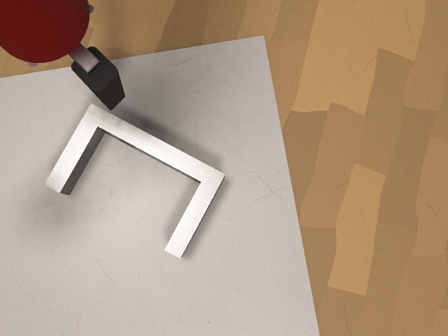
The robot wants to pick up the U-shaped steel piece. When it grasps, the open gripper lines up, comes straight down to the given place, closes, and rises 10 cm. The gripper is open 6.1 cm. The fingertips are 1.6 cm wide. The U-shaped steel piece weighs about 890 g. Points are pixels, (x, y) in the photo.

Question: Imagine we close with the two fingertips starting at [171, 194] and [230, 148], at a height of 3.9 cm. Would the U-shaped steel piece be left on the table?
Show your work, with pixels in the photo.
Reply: Way in: clear.
Between the pads: nothing. They close 0.8 cm short of it.
Answer: Yes.
